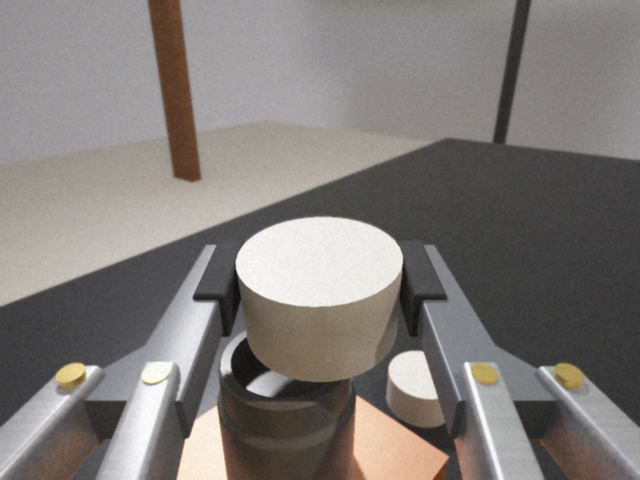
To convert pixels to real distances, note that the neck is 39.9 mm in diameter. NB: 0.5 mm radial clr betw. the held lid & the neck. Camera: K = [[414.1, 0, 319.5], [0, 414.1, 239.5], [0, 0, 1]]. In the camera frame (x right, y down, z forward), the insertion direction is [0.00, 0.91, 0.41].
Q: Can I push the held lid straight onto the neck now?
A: No. Swing the held lid's upper end 5° away from the camera, pivoting on its leading end. Shift the held lid 0.011 m left and 0.003 m toward the camera. Then push it straight on.
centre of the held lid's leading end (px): (321, 324)
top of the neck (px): (285, 356)
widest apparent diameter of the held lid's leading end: 150 px
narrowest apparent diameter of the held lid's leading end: 101 px
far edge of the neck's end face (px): (287, 319)
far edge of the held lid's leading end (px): (318, 281)
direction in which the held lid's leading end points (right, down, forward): [0.03, 0.87, 0.49]
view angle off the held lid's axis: 49°
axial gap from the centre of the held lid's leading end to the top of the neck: 0.009 m
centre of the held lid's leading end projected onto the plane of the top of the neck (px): (321, 348)
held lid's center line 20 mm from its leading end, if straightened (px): (321, 264)
